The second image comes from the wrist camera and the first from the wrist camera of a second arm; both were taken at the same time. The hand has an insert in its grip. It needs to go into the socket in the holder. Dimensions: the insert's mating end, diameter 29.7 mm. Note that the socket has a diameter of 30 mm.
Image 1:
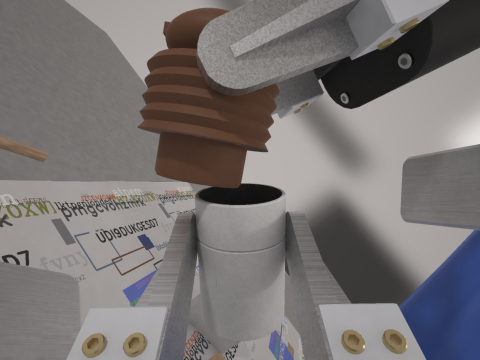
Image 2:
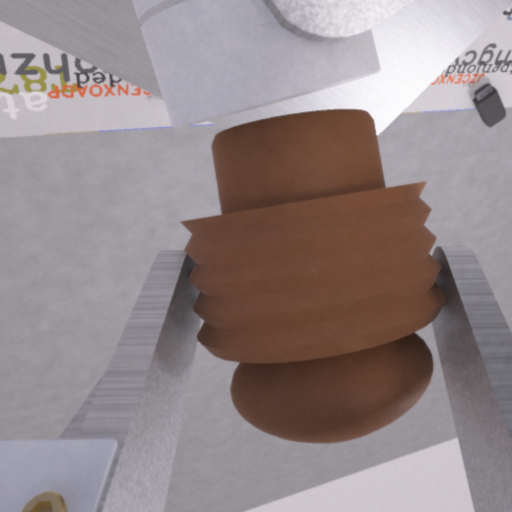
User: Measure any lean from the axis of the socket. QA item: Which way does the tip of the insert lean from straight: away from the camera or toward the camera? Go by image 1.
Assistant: The tip leans 7° toward the camera.

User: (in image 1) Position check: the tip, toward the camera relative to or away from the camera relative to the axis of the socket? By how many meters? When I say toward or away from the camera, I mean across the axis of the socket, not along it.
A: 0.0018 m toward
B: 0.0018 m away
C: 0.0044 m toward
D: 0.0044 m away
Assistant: A

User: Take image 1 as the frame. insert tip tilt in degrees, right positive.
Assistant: -12

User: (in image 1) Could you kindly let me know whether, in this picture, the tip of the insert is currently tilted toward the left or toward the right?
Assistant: The tip is tilted toward the left.

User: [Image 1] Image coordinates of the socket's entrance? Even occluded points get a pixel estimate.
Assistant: [240, 192]

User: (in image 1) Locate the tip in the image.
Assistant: [198, 180]

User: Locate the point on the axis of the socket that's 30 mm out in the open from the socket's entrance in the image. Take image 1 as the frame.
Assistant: [238, 106]

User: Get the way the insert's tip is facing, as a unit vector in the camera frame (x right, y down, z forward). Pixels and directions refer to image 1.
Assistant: [-0.18, 0.98, 0.07]

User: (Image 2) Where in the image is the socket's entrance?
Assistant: [277, 99]

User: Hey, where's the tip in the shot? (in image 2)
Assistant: [292, 126]

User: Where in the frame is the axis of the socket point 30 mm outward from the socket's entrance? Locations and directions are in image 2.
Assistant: [328, 279]

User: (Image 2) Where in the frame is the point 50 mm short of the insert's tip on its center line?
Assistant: [336, 404]

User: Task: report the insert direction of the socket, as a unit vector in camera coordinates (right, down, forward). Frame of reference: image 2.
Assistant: [-0.26, -0.95, -0.17]

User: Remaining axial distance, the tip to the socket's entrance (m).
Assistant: 0.0056 m

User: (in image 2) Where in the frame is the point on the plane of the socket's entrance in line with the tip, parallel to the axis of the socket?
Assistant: [283, 96]

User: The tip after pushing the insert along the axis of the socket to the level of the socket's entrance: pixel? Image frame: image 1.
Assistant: [199, 195]

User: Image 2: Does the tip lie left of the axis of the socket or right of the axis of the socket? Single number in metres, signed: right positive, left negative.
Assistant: 0.0011

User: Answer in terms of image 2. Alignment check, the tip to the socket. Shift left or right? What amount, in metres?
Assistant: Left, 0.0011 m

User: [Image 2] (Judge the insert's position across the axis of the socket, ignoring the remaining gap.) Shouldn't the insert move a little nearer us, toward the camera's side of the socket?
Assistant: Yes

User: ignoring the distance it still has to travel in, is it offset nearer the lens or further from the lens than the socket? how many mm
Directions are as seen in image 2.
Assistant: further from the lens, 14.7 mm
